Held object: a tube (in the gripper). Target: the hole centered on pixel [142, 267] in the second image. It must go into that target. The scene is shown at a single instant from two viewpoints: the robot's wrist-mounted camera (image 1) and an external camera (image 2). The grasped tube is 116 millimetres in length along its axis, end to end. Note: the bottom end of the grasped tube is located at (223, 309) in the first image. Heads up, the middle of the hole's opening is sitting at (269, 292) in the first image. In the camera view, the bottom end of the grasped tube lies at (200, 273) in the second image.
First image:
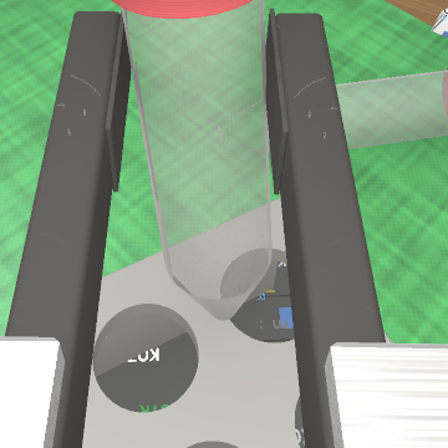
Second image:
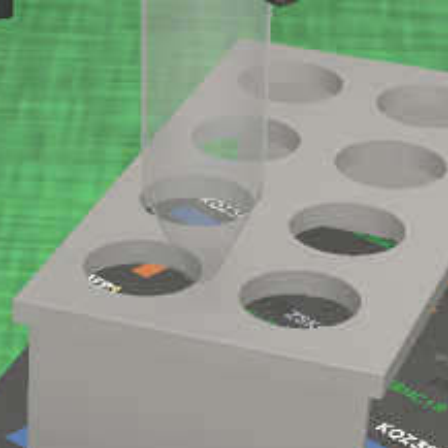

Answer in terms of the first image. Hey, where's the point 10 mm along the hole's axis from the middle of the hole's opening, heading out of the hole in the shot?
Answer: (272, 275)

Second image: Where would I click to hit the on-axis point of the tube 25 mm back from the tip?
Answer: (202, 186)

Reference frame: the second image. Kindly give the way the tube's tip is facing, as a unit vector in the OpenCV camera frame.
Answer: [0.05, 0.72, 0.69]

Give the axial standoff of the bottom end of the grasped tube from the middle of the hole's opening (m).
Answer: 0.0020

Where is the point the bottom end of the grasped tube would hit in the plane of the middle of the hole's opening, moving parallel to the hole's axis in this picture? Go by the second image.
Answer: (200, 281)

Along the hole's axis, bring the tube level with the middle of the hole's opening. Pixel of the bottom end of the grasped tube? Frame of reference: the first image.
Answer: (223, 312)

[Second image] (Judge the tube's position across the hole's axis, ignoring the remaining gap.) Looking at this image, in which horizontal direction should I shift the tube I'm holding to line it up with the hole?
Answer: To the left.

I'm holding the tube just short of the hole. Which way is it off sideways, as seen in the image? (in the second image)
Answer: Right.

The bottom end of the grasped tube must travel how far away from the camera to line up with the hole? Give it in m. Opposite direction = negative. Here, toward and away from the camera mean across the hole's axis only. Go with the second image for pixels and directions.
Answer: +0.0056

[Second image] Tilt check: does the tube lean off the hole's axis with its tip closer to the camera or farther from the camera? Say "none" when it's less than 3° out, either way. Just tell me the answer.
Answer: farther

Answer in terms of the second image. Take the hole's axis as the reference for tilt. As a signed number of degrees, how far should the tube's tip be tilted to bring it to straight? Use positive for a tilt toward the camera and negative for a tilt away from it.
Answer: +9°

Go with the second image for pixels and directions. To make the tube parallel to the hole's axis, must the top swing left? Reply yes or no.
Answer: no

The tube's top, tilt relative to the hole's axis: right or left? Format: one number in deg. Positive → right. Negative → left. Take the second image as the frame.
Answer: -2
